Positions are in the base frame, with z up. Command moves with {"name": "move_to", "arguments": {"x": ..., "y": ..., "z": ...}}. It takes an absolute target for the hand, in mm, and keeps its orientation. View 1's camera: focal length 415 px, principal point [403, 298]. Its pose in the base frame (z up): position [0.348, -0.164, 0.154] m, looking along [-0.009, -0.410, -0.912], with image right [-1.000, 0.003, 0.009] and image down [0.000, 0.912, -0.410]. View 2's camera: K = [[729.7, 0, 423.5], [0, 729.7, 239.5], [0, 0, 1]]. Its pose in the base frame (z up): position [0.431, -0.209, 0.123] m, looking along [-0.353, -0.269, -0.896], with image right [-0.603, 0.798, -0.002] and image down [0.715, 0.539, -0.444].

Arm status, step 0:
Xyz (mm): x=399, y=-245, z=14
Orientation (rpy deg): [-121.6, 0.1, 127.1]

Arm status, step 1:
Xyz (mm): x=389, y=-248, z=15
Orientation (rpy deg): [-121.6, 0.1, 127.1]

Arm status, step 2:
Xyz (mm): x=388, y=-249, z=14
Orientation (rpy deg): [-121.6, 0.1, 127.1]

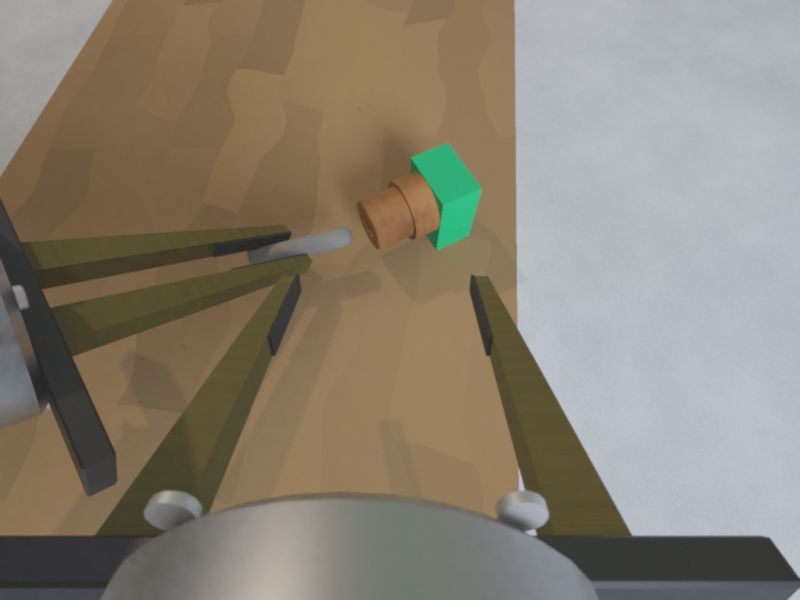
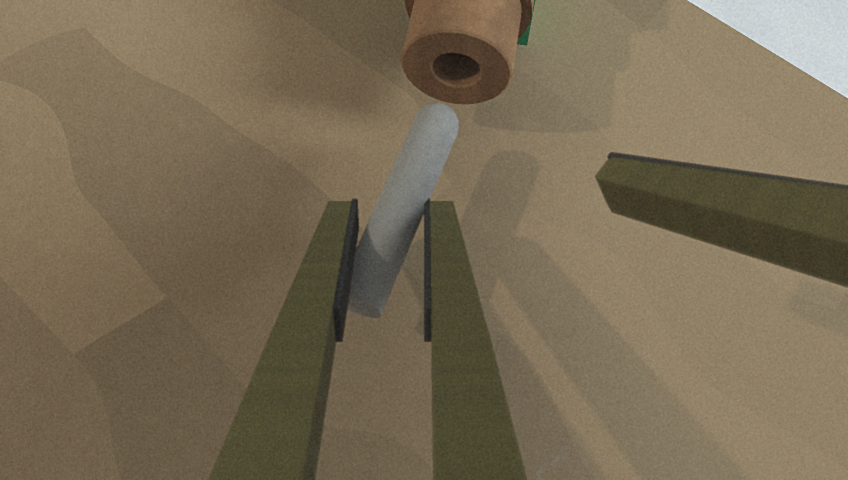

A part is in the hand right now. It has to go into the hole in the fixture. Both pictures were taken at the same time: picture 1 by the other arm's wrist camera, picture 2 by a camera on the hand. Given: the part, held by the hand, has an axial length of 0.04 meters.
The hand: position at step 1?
x=389, y=-248, z=15
